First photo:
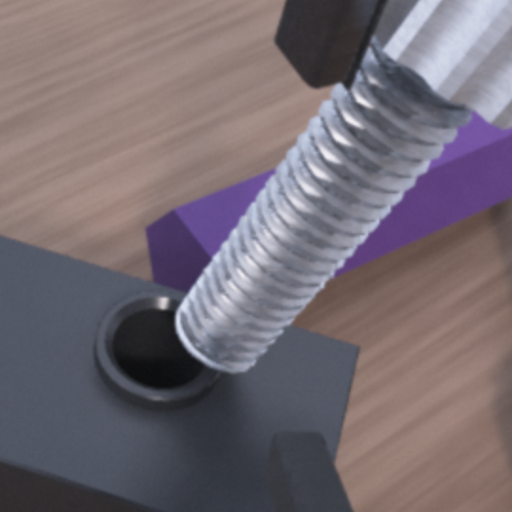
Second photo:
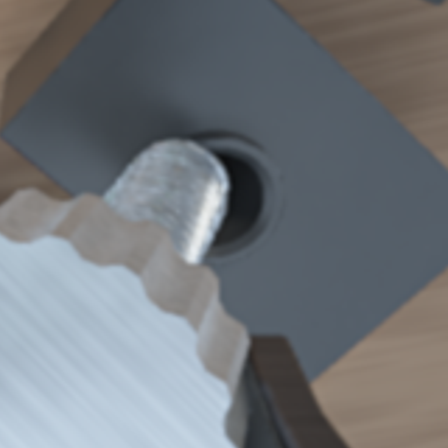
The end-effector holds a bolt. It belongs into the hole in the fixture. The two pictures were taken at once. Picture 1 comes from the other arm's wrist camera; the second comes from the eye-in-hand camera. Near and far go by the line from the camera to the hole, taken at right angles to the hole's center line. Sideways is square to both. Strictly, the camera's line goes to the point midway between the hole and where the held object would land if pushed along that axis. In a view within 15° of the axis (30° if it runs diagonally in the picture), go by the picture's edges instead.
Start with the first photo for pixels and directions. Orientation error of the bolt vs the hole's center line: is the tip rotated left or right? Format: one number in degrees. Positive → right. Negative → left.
-15
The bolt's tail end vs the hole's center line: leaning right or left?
Right
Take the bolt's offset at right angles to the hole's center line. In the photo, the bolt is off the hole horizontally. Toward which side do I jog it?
The left side
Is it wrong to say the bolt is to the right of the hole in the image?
No
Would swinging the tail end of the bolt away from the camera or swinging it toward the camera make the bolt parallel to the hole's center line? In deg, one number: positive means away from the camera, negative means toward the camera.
-12
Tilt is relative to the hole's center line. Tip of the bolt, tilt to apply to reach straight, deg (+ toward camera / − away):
-12°
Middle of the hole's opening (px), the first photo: (161, 342)
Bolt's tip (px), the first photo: (215, 336)
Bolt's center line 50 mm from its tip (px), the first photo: (367, 145)
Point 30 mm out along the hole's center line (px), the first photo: (185, 249)
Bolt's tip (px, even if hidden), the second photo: (178, 187)
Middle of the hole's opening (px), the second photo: (215, 204)
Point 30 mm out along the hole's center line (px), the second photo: (244, 268)
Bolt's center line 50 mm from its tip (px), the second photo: (108, 296)
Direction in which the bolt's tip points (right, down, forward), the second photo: [0.35, -0.38, 0.86]
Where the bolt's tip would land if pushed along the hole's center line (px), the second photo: (174, 176)
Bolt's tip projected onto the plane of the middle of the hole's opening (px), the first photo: (209, 353)
